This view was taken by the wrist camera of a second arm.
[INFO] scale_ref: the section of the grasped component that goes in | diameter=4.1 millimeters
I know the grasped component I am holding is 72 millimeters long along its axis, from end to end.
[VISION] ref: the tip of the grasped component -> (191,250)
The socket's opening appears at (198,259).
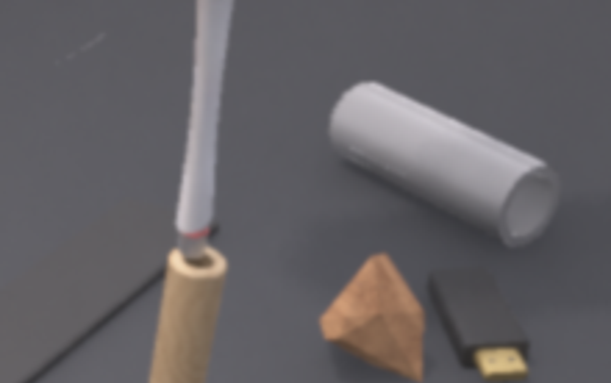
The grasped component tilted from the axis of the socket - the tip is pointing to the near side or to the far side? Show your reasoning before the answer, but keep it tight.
If it were straight, the grasped component would be seen about 59° from end-on
It's seen about 57° from end-on
Its tail end leans 59 - 57 = 2° to the near side, so its tip points to the far side
=> far side

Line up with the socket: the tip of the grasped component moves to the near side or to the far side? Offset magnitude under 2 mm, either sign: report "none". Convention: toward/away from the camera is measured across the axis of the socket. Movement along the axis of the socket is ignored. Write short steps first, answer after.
Tip at (191,250), socket at (198,259)
Gap along the axis ≈ 1.6 mm
Pushed straight in, it lands at (190,259)
Its miss has a component of 1.7 px to the near side
Scale that way ≈ 3.65 px/mm
Offset = 1.7 / 3.65 = 0.5 mm
=> none

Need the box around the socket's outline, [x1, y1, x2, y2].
[182, 251, 214, 268]

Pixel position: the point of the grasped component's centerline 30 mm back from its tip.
(210,55)

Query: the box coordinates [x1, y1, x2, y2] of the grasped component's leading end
[177, 242, 205, 258]

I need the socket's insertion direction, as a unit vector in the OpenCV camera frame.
[-0.14, 0.77, 0.62]

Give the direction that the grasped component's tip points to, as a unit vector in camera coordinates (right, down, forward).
[-0.08, 0.75, 0.65]

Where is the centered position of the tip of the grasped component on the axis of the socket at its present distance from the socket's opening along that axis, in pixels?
(200,250)

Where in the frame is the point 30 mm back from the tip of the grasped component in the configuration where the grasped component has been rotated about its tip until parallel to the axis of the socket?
(225,53)
